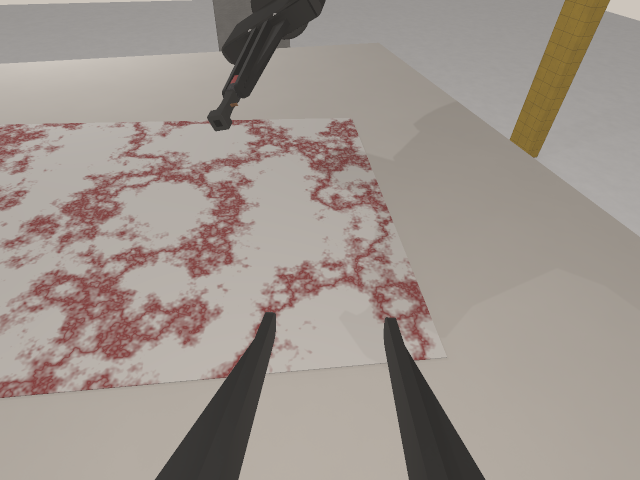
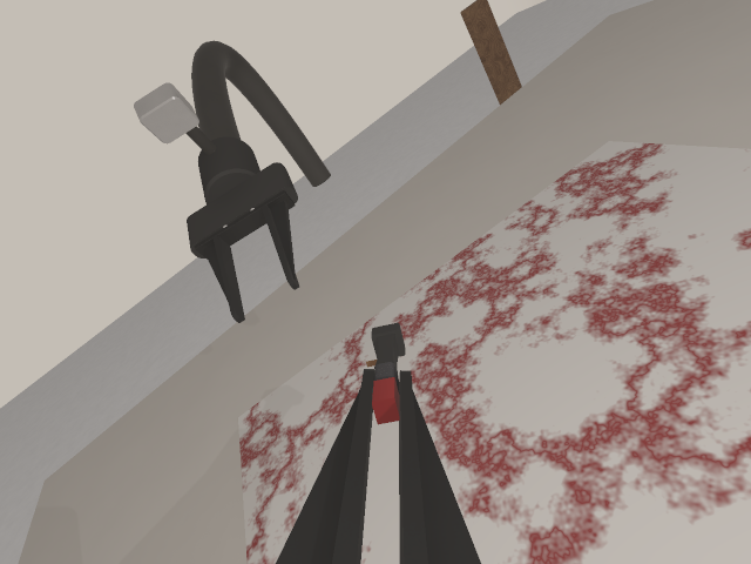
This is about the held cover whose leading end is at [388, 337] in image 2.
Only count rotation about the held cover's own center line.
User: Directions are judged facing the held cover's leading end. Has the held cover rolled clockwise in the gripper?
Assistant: yes

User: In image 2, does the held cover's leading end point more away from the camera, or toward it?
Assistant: away

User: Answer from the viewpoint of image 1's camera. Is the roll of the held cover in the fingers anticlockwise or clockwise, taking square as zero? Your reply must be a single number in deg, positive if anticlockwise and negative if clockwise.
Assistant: -15.1

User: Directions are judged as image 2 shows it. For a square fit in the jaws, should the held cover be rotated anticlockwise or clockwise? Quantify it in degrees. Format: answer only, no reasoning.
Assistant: 15.1° clockwise
